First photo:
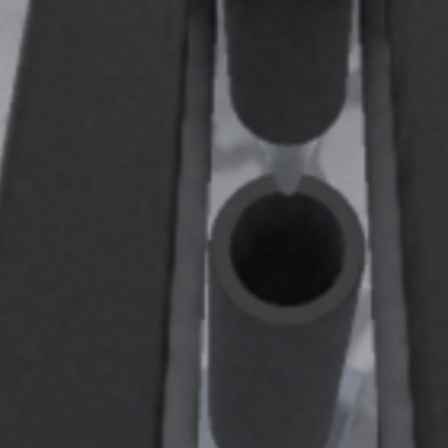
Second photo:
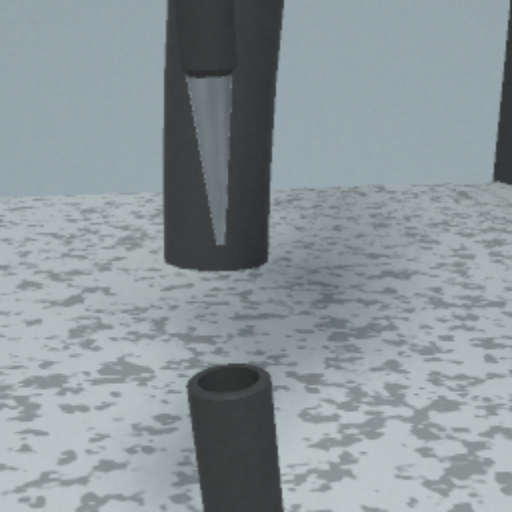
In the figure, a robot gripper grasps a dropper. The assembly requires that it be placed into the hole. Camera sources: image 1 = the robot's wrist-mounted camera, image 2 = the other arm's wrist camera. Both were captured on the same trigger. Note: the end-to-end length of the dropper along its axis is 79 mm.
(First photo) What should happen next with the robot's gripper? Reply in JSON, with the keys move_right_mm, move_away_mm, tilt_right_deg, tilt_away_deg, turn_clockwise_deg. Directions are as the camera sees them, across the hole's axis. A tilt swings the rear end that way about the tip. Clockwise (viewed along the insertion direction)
{"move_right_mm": 0.4, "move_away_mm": 1.3, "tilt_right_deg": 1, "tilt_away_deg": 2, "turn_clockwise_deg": 0}
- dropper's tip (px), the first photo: (288, 186)
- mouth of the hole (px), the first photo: (287, 248)
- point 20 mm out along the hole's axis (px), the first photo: (295, 174)
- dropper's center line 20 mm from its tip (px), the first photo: (287, 107)
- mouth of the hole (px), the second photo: (228, 379)
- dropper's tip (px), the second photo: (220, 244)
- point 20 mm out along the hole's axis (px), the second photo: (213, 253)
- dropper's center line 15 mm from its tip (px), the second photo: (213, 137)
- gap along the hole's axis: 21.0 mm
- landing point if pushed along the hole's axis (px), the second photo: (235, 376)
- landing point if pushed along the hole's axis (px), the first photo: (280, 263)
